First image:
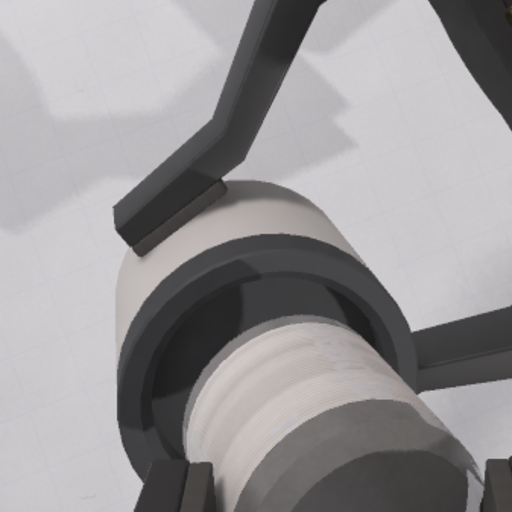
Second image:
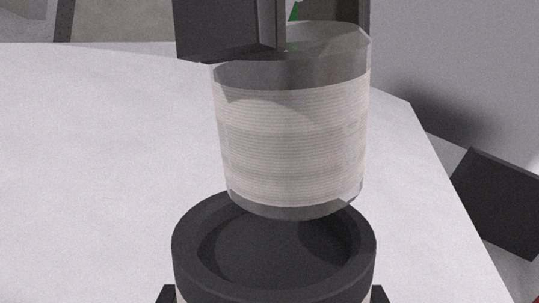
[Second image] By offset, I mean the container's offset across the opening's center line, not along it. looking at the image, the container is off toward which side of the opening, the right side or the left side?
the right side

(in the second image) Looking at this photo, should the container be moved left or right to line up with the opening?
It should be moved left.

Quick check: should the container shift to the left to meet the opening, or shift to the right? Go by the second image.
It should shift to the left.

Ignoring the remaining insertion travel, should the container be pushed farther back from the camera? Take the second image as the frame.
Yes.

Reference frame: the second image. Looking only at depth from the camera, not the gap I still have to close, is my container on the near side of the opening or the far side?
It's on the near side.

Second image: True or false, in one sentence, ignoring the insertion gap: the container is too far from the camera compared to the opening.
False, it is not too far from the camera.

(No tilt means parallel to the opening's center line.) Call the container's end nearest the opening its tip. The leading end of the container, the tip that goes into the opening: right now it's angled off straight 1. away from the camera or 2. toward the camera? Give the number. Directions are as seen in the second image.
1

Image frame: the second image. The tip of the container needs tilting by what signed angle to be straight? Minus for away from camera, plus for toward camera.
+6°

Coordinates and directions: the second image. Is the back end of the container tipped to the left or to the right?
left
